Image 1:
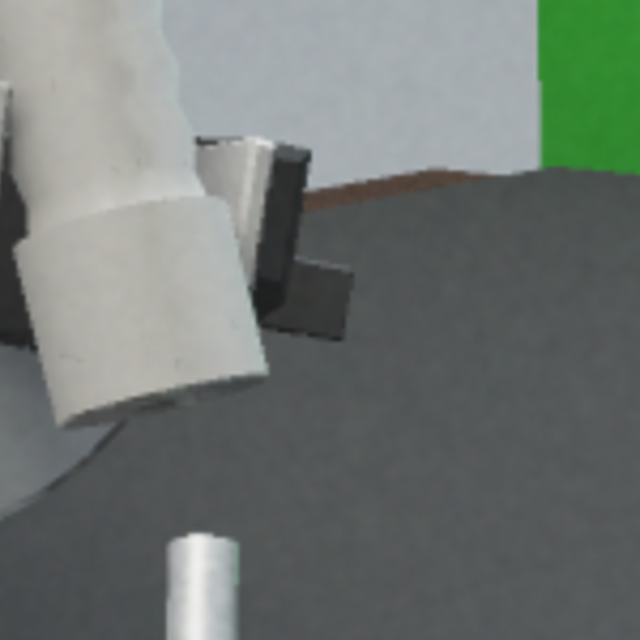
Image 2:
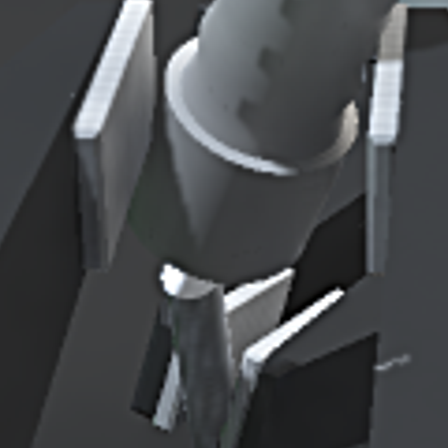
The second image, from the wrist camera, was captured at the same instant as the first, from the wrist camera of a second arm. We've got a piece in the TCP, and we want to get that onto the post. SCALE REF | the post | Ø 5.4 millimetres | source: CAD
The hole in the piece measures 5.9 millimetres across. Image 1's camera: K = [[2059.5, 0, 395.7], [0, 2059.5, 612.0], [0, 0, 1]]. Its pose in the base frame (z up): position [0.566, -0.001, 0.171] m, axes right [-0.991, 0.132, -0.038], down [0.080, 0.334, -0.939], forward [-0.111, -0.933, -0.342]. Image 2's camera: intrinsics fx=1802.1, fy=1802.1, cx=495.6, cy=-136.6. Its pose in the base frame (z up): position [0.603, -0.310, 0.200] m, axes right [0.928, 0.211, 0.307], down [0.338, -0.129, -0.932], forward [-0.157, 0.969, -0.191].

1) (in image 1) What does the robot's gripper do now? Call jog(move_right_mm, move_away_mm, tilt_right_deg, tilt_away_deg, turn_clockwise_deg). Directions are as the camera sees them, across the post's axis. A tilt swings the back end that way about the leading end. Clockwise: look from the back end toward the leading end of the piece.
jog(3.5, -0.1, 15, 16, 0)
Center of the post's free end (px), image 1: [204, 546]
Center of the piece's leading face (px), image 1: [164, 403]
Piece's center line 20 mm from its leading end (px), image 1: [103, 157]
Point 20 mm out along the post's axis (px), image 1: [210, 309]
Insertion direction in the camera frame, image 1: [0.00, 0.96, -0.26]
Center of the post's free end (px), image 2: [191, 273]
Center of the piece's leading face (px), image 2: [215, 212]
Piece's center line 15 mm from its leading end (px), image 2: [265, 93]
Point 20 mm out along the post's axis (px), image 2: [172, 144]
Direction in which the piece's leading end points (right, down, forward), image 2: [-0.37, 0.78, 0.51]
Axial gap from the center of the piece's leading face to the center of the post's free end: 12 mm
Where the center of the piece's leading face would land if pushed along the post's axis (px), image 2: [224, 285]
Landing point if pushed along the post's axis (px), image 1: [159, 544]
